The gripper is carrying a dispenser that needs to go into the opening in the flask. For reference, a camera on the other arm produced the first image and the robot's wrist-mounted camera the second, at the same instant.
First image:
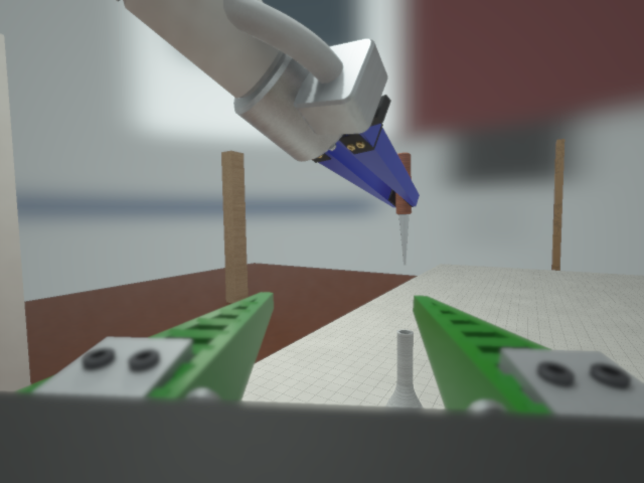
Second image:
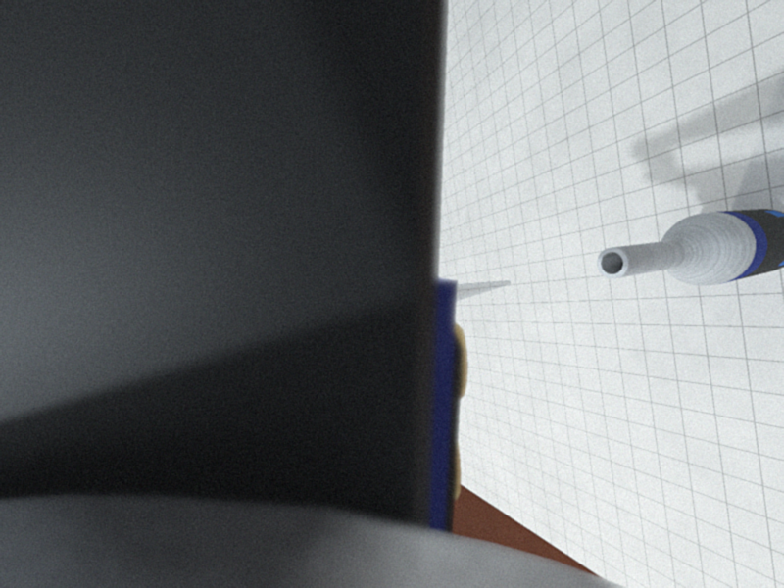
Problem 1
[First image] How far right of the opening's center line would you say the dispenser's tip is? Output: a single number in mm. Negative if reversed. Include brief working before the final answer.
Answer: Tip at (404, 265), opening at (405, 331)
Gap along the axis ≈ 55.3 mm
Pushed straight in, it lands at (404, 330)
Its miss has a component of 0.5 px left
Scale that way ≈ 1.24 px/mm
Offset = 0.5 / 1.24 = 0.4 mm
Answer: -0.4
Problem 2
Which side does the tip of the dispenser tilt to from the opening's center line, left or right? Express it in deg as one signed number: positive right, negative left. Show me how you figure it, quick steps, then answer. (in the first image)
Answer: Tip at (404, 265)
50 mm back along its center line: (403, 204)
If it were straight, that would be at (404, 204)
The difference has a component of 1.1 px left
At about 1.26 px/mm, that's 1.1 / 1.26 = 0.9 mm
Its rear end leans asin(0.9 / 50) = 1° that way, so its tip points right
Answer: +1
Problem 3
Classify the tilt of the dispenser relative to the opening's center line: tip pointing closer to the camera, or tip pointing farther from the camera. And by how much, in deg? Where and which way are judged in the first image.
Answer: 2 degrees closer
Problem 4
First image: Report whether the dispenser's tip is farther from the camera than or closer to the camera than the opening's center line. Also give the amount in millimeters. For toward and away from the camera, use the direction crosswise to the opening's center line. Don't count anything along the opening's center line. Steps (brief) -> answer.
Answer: The first image: tip at (404, 265), opening at (405, 331)
The second image: tip at (508, 282), opening at (611, 263)
Let g be the gap along the axis, d the offset away from the first image's camera, and s the offset to the right in the first image
s ≈ -0.4 mm
In the first image it looks 53.5 mm out along the axis: 0.95 g + 0.32 d = 53.5
In the second image it looks 32.4 mm out along the axis: 0.54 g + 0.81 d + 0.24 s = 32.4
Solving: g = 55.2 mm, d = 3.3 mm
Answer: 3.3 mm farther
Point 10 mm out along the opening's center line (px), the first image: (405, 320)
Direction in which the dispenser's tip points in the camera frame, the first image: [0.02, 1.00, 0.03]
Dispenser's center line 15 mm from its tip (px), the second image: (475, 288)
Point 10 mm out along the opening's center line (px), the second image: (596, 265)
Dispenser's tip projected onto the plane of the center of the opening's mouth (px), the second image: (604, 267)
